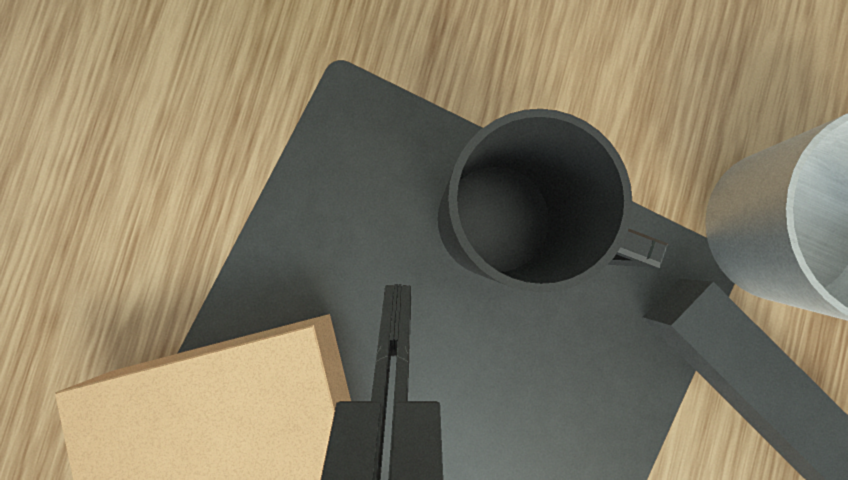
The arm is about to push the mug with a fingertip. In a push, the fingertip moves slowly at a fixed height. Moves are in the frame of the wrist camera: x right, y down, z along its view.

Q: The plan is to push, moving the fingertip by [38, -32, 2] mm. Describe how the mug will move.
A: It slides, and turns clockwise by about 10° (seen from above).

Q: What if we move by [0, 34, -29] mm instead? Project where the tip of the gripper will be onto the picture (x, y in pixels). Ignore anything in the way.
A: [392, 393]

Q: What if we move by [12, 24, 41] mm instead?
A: [424, 321]
